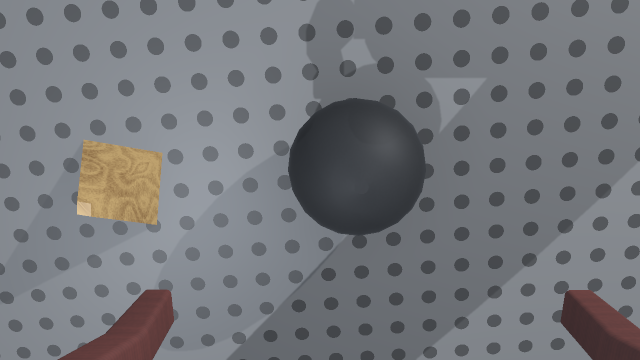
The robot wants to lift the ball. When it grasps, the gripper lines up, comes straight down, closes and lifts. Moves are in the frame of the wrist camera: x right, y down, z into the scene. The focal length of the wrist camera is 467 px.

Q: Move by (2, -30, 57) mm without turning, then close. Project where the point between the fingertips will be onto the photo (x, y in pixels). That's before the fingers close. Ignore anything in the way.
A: (355, 182)

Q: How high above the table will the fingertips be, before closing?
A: 48 mm

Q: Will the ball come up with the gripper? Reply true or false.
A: false

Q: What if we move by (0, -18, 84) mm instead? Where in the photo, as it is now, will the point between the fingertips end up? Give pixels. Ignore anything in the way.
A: (346, 211)

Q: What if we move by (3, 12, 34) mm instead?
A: (365, 315)

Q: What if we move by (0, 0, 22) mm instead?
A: (359, 286)

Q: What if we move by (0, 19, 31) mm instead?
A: (356, 339)

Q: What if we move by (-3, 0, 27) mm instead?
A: (349, 282)
